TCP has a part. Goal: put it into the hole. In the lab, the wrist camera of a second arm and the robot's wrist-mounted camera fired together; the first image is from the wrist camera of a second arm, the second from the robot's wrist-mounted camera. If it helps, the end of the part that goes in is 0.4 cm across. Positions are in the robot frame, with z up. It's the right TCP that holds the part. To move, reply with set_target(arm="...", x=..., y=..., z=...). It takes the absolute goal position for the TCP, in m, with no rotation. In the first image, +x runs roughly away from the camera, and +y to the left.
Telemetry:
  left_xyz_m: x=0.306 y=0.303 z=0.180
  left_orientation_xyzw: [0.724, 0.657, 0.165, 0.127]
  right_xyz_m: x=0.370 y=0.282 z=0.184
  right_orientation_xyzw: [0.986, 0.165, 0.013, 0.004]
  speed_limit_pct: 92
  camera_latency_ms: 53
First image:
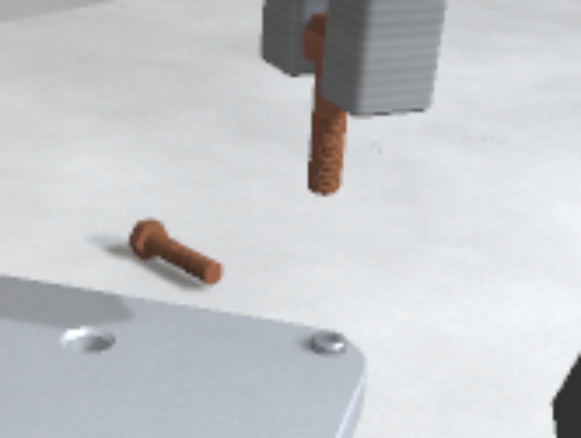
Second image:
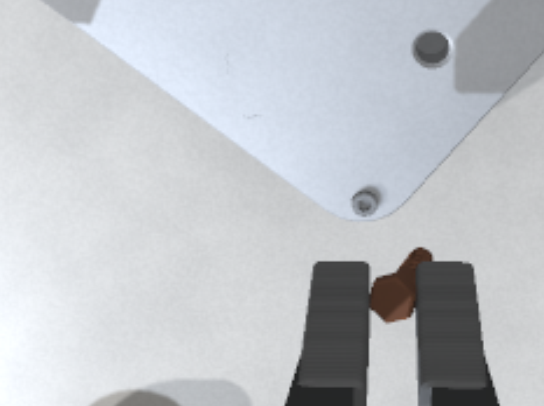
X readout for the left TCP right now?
0.306 m
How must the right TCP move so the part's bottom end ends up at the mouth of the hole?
set_target(arm="right", x=0.363, y=0.310, z=0.167)
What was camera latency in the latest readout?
53 ms
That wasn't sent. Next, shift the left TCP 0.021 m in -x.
set_target(arm="left", x=0.285, y=0.303, z=0.180)
